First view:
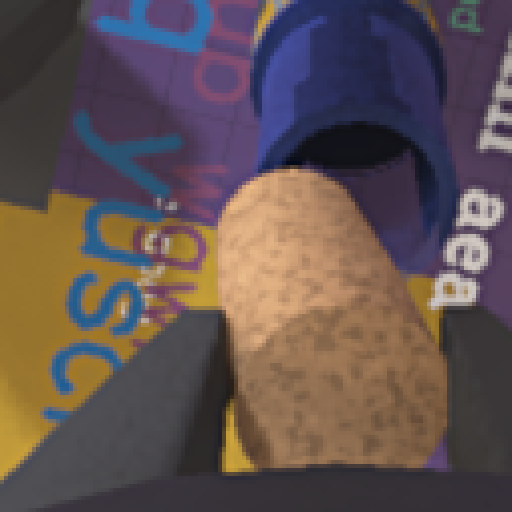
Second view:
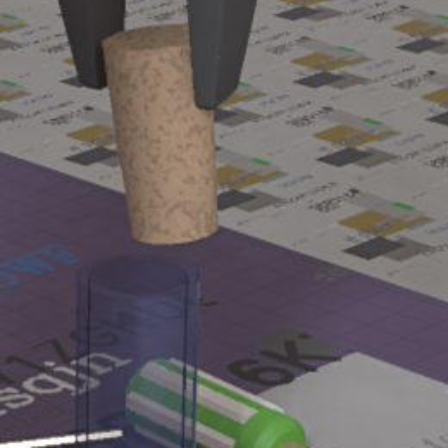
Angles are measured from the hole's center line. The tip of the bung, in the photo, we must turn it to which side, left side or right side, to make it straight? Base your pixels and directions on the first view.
right
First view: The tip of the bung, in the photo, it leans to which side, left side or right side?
left
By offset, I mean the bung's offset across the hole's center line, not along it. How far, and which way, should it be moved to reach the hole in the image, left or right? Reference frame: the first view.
8.9 mm right
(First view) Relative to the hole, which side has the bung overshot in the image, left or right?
Left
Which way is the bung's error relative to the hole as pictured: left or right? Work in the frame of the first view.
Left
